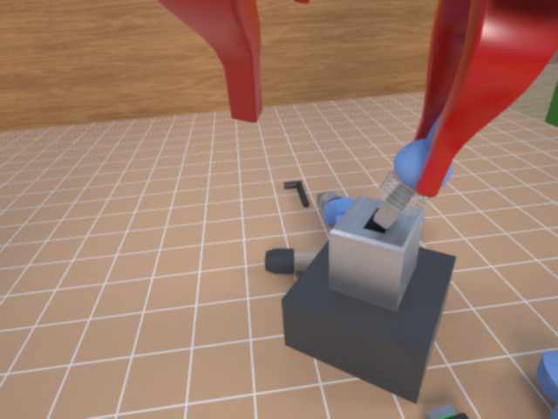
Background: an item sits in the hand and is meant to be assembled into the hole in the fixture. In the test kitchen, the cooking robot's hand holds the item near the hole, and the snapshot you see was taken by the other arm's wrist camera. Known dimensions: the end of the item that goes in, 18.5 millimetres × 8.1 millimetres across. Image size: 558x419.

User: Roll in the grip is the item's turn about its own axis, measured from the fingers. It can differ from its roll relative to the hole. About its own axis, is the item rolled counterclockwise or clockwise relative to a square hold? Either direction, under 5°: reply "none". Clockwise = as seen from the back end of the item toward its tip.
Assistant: Clockwise

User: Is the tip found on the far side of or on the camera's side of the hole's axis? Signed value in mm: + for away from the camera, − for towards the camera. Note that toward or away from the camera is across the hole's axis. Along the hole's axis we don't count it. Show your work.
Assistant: Tip at (384, 218), hole at (380, 220)
Gap along the axis ≈ 3.1 mm
Pushed straight in, it lands at (384, 224)
Its miss has a component of 4.1 px towards the camera
Scale that way ≈ 1.16 px/mm
Offset = 4.1 / 1.16 = 3.5 mm
Answer: -3.5

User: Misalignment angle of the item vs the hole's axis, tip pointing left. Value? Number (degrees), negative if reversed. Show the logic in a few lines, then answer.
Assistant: Tip at (384, 218)
20 mm back along its center line: (409, 184)
If it were straight, that would be at (388, 179)
The difference has a component of 21.6 px right
At about 2.46 px/mm, that's 21.6 / 2.46 = 8.8 mm
Its back end leans asin(8.8 / 20) = 26° that way, so its tip points left
Answer: +26
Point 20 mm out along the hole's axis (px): (384, 181)
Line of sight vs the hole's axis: 58°
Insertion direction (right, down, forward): [0.06, 0.86, 0.51]
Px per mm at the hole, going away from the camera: 1.1
